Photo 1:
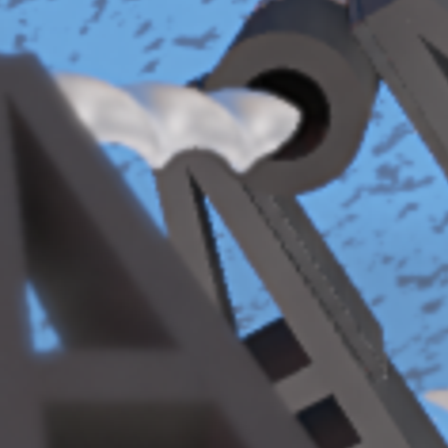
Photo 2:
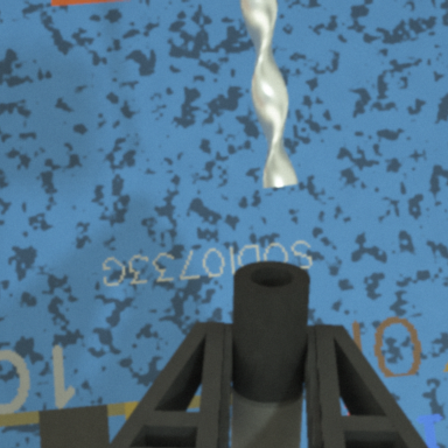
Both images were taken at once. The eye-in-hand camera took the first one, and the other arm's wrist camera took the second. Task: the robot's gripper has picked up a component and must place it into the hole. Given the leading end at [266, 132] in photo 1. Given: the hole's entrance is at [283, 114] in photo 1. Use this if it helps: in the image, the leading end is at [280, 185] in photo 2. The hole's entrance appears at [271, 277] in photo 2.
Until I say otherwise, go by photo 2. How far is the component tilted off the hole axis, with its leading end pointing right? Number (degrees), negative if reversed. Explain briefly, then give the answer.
Leading end at [280, 185]
20 mm back along its center line: [261, 31]
If it were straight, that would be at [286, 30]
The difference has a component of 25.6 px left
At about 7.99 px/mm, that's 25.6 / 7.99 = 3.2 mm
Its tail end leans asin(3.2 / 20) = 9° that way, so its leading end points right
Answer: +9

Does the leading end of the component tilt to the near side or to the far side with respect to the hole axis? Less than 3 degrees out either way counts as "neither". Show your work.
If it were straight, the component would be seen about 70° from end-on
It's seen about 89° from end-on
Its tail end leans 89 - 70 = 19° to the far side, so its leading end points to the near side
Answer: near side

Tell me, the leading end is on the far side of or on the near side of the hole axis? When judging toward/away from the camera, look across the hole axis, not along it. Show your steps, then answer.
Leading end at [280, 185], hole at [271, 277]
Gap along the axis ≈ 12.9 mm
Pushed straight in, it lands at [277, 274]
Its miss has a component of 3.4 px to the far side
Scale that way ≈ 3.18 px/mm
Offset = 3.4 / 3.18 = 1.1 mm
Answer: far side

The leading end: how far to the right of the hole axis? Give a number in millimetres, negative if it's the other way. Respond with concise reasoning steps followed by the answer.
Leading end at [280, 185], hole at [271, 277]
Gap along the axis ≈ 12.9 mm
Pushed straight in, it lands at [277, 274]
Its miss has a component of 5.2 px right
Scale that way ≈ 7.24 px/mm
Offset = 5.2 / 7.24 = 0.7 mm
Answer: +0.7
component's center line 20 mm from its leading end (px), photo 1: [121, 121]
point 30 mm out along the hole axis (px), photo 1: [234, 216]
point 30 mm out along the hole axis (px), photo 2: [279, 56]
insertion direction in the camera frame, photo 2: [-0.02, 0.90, 0.44]
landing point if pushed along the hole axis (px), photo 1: [284, 94]
